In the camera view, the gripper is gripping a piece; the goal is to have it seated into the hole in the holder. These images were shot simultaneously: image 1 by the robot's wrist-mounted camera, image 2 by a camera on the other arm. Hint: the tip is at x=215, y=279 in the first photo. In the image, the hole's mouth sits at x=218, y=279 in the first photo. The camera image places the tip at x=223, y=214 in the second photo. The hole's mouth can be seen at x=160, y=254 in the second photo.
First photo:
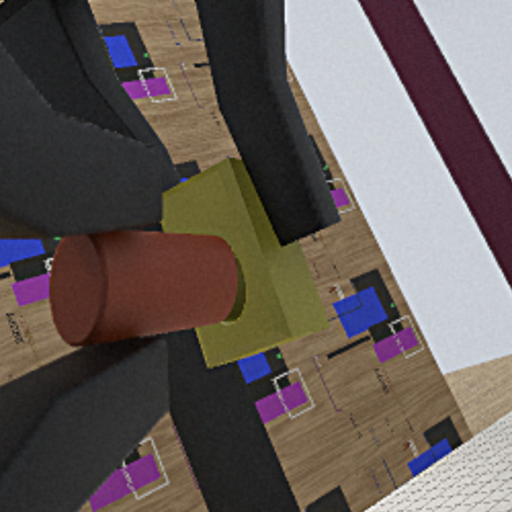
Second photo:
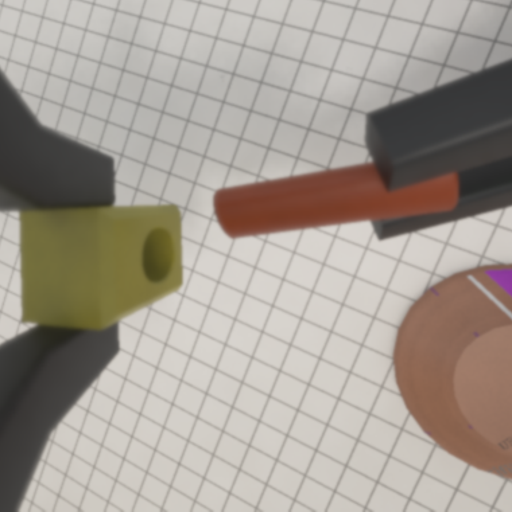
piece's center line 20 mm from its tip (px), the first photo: x=148, y=283
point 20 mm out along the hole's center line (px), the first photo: x=146, y=287
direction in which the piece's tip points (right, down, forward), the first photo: [0.46, 0.09, 0.88]
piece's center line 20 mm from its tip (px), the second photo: x=339, y=196
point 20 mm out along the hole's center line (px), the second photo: x=267, y=256
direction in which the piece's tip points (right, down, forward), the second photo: [-0.91, 0.17, 0.39]
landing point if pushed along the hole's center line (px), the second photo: x=162, y=215
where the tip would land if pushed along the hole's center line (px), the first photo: x=254, y=275
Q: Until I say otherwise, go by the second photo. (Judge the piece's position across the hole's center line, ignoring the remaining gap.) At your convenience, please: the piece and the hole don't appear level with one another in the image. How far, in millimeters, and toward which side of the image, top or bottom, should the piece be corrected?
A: Toward the bottom, 7.4 mm
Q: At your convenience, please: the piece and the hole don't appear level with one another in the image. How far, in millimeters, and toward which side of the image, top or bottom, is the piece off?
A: Toward the top, 7.4 mm
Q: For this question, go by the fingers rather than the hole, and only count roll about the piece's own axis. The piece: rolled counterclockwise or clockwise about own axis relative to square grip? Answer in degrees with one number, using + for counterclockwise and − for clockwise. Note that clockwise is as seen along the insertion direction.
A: -1
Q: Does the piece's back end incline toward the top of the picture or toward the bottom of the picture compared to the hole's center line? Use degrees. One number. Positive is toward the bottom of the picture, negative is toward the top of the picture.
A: -8
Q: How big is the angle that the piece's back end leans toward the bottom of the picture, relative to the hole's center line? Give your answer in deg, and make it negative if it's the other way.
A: -8
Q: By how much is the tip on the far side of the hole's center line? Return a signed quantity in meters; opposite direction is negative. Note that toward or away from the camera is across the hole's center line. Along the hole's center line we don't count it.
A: +0.0013
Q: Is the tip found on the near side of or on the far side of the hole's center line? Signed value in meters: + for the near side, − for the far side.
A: -0.0013
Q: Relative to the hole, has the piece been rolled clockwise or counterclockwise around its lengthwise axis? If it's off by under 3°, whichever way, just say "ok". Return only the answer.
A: clockwise
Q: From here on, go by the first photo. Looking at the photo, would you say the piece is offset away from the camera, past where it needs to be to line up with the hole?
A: No
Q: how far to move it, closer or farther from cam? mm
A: farther, 7.5 mm
